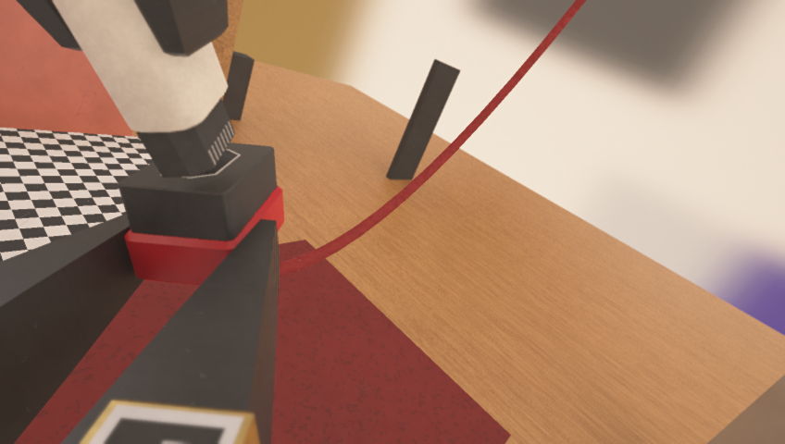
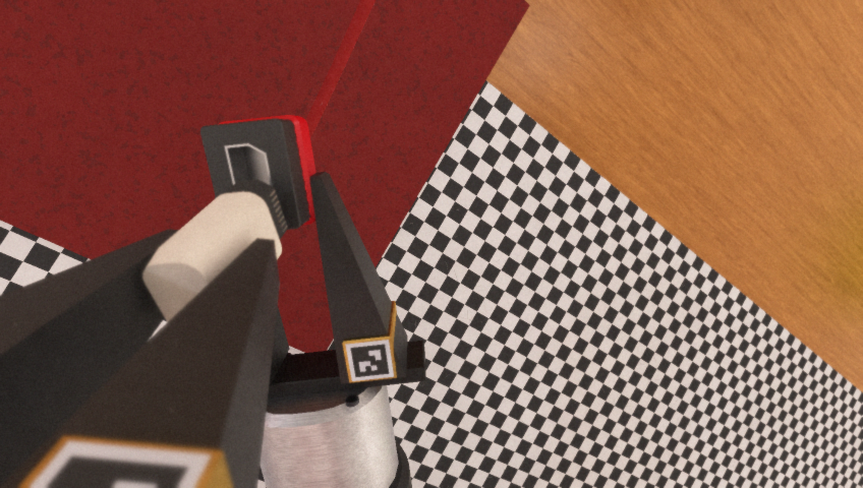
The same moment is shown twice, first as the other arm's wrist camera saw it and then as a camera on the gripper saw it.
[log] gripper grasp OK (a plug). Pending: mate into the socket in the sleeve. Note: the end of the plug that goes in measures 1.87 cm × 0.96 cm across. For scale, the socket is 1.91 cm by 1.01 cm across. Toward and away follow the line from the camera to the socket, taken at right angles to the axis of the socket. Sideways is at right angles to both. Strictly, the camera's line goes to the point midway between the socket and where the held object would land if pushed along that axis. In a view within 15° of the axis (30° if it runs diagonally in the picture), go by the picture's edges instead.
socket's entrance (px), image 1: (206, 162)
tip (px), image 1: (204, 151)
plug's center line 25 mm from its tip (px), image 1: (147, 31)
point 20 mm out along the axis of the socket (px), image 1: (192, 76)
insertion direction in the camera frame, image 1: [-0.08, 0.88, 0.47]
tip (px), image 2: (265, 209)
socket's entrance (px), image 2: (251, 179)
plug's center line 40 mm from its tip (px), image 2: (189, 296)
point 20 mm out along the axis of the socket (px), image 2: (220, 187)
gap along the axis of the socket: 6 mm
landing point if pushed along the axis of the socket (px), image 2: (272, 205)
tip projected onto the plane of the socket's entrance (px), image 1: (208, 176)
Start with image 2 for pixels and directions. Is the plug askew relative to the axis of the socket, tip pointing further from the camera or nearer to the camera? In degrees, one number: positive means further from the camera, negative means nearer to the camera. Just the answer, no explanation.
-10
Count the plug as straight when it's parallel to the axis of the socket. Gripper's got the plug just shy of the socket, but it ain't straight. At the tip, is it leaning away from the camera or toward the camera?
Toward
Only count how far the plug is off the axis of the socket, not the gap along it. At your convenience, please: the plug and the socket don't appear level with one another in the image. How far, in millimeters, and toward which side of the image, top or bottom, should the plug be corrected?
Toward the top, 9 mm
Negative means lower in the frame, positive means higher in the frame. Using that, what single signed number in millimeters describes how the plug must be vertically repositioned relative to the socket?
+9 mm
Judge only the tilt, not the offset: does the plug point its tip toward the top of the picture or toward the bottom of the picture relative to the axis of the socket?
up
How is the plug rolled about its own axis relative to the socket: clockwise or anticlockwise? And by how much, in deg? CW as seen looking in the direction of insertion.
anticlockwise, 1 degree
